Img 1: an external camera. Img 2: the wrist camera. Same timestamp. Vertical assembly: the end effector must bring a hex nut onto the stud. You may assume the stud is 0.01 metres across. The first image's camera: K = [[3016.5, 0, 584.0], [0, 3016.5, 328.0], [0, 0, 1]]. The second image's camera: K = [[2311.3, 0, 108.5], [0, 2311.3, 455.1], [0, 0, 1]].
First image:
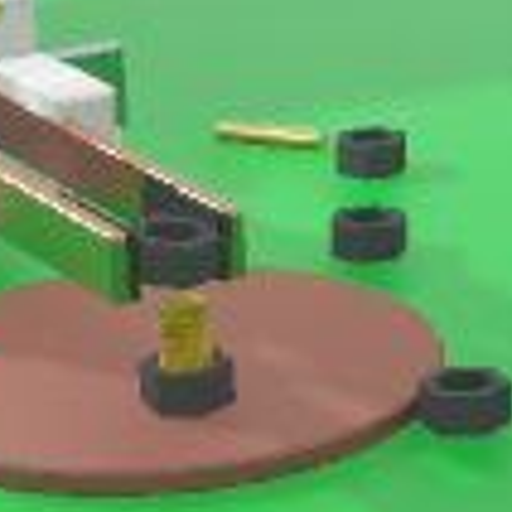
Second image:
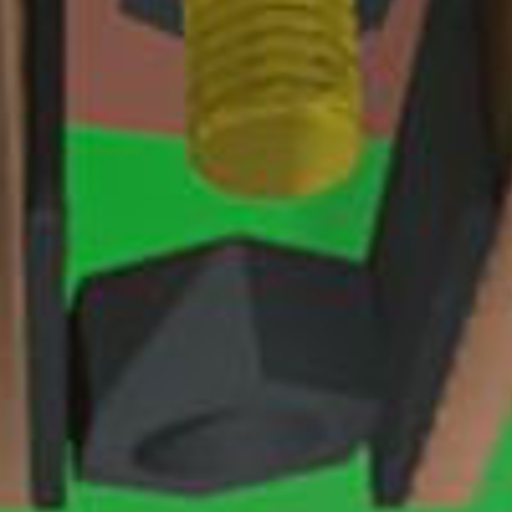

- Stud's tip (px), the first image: [181, 299]
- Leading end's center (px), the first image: [169, 273]
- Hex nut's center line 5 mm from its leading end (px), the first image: [171, 248]
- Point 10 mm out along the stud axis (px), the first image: [178, 250]
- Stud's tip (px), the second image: [275, 158]
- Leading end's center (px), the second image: [207, 301]
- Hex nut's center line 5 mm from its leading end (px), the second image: [219, 384]
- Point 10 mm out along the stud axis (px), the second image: [284, 316]
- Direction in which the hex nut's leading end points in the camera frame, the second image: [-0.12, -0.94, 0.33]
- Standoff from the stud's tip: 7.2 mm
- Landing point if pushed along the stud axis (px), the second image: [203, 189]
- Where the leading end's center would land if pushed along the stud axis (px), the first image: [171, 309]

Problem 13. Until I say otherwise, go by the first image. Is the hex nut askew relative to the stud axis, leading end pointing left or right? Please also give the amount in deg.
Left, 8 deg

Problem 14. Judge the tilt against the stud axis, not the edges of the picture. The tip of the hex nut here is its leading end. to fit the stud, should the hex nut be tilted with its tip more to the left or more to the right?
right

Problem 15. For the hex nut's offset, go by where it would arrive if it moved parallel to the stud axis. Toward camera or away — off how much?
4.7 mm toward the camera.

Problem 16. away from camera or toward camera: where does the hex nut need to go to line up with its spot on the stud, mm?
away from camera, 4.7 mm

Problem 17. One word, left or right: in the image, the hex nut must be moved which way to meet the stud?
right

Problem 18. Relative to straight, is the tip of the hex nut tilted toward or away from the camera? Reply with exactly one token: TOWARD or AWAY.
AWAY

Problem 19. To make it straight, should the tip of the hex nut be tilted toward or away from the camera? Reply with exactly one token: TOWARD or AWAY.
TOWARD

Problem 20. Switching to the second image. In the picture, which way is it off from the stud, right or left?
left

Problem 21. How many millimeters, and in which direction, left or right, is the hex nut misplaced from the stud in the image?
4.2 mm, left

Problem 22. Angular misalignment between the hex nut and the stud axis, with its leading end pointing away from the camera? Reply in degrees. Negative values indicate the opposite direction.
-6

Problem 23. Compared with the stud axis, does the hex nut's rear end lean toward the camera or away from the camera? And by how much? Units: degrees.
Away, 6 deg
